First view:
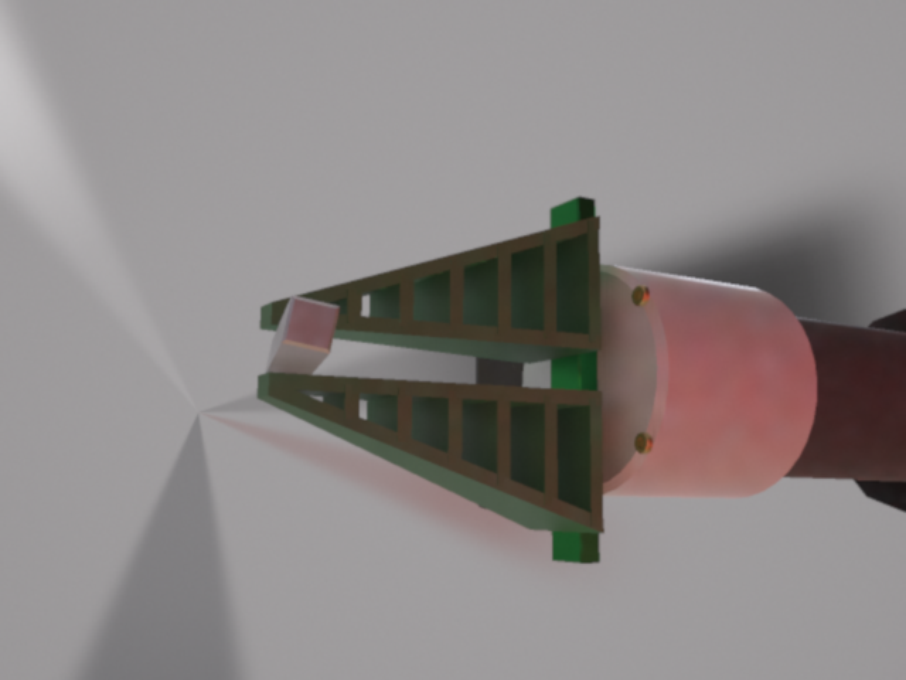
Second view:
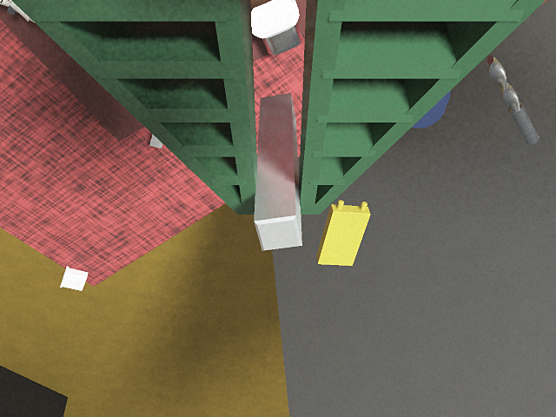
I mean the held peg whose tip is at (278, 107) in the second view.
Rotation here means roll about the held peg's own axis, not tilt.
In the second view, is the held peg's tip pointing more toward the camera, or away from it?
Away
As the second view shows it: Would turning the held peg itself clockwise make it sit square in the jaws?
Yes
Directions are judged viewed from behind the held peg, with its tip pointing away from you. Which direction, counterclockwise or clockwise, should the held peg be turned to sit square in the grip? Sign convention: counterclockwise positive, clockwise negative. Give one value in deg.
-10.2
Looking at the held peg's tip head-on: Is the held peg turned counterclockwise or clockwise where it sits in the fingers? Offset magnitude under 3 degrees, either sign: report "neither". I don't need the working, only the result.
Clockwise
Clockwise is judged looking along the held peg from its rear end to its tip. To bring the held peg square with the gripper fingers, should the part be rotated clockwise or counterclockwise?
Clockwise
